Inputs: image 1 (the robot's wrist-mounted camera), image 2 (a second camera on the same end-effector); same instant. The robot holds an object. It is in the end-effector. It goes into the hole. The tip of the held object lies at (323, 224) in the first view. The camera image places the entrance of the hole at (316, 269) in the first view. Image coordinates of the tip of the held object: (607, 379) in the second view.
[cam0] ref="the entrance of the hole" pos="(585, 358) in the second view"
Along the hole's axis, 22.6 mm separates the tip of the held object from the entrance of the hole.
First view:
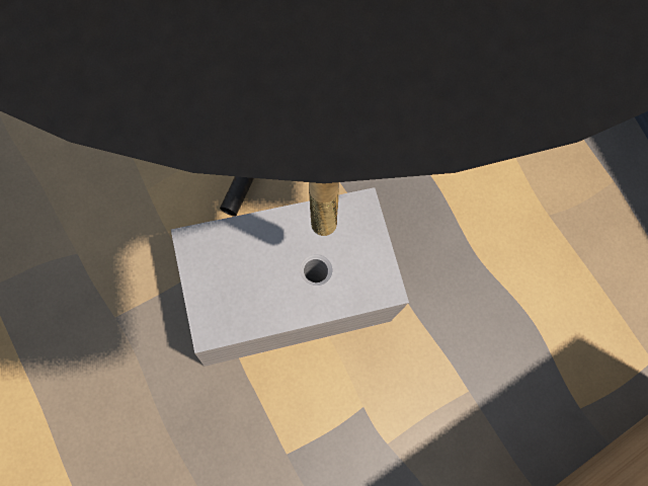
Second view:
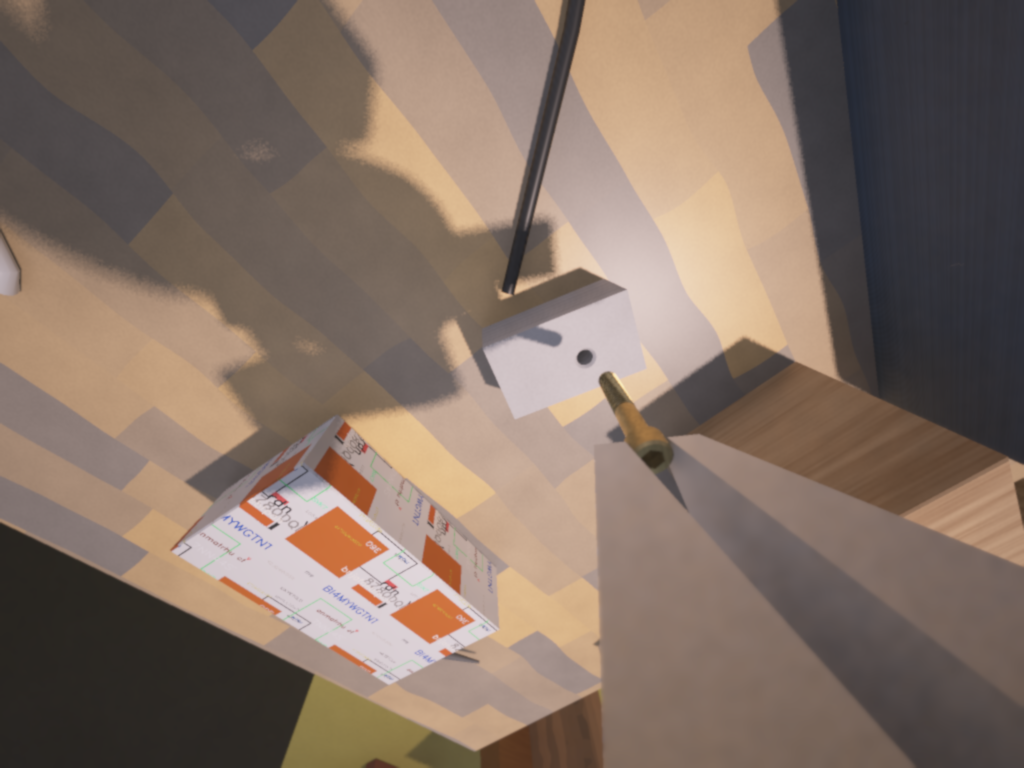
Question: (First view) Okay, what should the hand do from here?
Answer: Swing the object's tail end 5° right, pivoting on its tip. Move the object 0.9 mm right and 2.5 mm closer to the camera. Then slide it straight in.

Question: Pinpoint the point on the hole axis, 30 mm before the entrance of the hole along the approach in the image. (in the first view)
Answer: (328, 224)

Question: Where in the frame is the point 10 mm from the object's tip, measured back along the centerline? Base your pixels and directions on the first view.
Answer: (323, 205)

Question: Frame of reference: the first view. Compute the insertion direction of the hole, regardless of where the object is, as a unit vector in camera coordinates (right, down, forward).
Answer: [-0.09, 0.31, 0.95]

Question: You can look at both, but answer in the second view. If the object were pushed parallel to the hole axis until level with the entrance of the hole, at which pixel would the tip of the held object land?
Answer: (584, 350)

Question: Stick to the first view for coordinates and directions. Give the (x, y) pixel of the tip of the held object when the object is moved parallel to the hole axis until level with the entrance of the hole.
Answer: (315, 258)

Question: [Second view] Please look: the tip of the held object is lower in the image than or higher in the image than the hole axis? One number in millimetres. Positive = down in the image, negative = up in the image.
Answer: -2.6

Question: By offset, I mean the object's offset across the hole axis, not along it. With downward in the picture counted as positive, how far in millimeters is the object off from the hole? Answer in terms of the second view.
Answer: -2.6 mm
